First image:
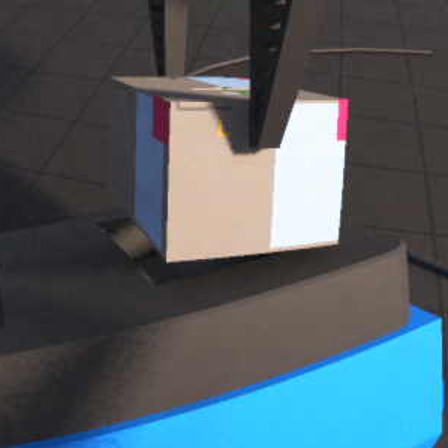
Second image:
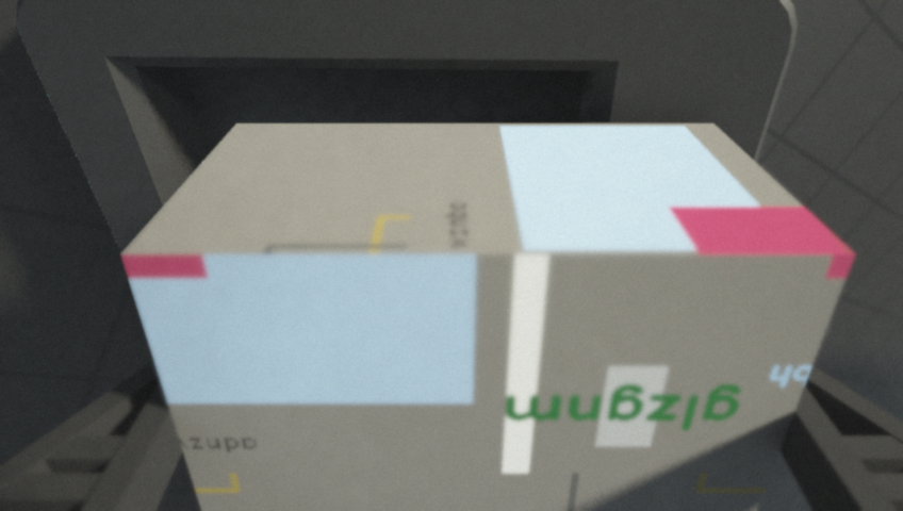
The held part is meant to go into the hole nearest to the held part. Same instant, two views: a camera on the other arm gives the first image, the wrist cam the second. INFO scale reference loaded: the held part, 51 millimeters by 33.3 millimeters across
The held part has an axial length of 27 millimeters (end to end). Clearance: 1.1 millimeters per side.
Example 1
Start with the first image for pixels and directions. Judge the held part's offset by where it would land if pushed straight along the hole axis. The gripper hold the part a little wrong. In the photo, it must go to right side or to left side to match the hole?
Left side

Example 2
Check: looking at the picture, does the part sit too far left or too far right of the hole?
Too far right

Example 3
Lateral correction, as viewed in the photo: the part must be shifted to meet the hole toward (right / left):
Left

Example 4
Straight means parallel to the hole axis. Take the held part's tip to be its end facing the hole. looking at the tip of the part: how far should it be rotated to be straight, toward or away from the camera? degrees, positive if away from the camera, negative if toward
-2°

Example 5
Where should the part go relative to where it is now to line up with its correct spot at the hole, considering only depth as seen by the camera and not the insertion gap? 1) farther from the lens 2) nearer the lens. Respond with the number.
1

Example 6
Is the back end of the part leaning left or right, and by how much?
Right, 10°

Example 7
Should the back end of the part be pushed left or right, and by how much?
Left, 10°

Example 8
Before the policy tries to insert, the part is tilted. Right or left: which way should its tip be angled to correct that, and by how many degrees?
Right, 10 degrees
